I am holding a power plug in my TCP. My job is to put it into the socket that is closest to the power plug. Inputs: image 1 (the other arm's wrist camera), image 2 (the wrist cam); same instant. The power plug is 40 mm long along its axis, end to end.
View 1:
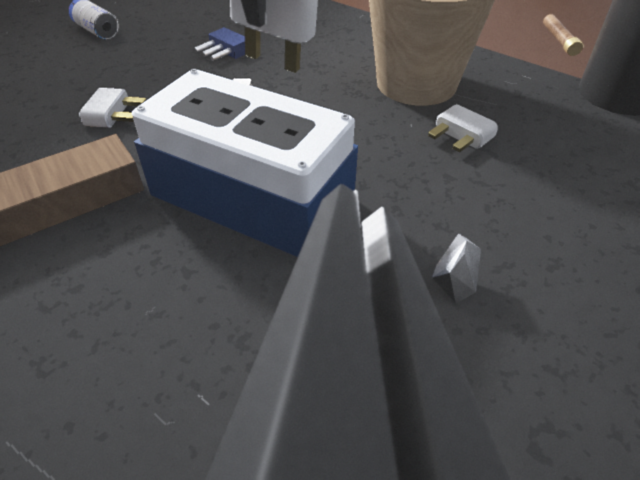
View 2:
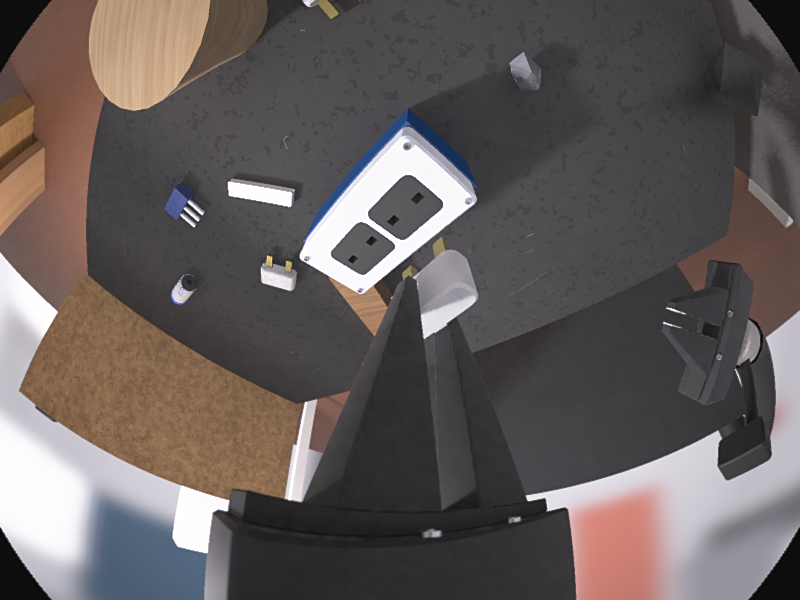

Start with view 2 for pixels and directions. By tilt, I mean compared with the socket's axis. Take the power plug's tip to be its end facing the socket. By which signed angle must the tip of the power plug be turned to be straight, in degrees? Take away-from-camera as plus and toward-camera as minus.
-4°
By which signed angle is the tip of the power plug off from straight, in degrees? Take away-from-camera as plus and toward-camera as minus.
+4°
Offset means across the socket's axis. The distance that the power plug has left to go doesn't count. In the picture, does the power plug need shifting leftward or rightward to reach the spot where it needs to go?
It needs shifting leftward.
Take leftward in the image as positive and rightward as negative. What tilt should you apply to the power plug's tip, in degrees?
-4°
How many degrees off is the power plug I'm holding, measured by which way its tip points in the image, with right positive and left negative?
-4°
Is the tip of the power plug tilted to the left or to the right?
The tip is tilted to the left.
